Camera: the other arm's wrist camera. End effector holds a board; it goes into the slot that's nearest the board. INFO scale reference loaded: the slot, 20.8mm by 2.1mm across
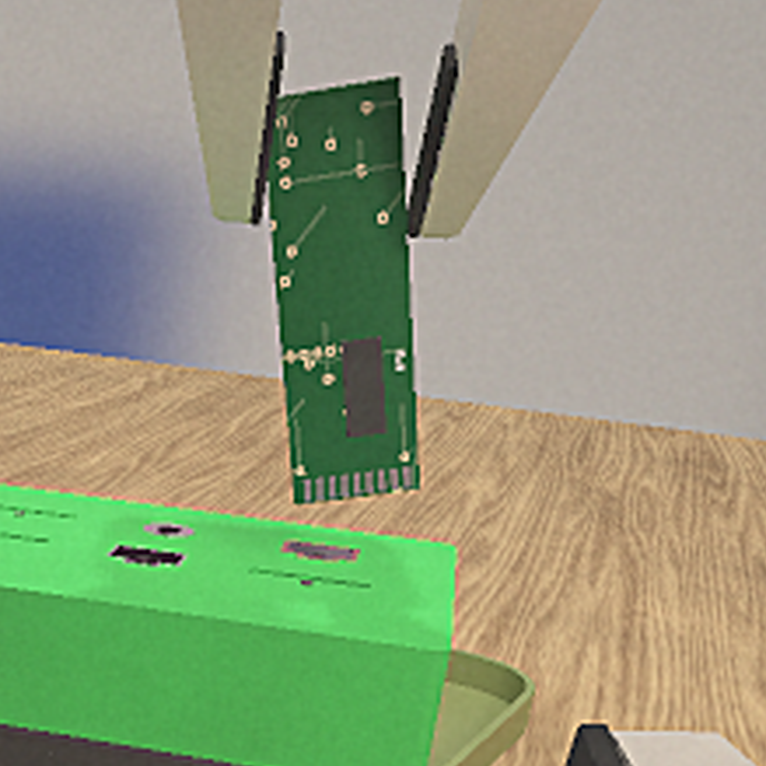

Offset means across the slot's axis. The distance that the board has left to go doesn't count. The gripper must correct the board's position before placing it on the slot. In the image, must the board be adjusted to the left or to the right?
To the left
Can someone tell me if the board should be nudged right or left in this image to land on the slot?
It should be nudged left.
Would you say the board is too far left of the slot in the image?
No
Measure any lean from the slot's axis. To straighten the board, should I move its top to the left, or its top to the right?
Top to the right
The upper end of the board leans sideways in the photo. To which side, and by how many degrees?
Left, 13°
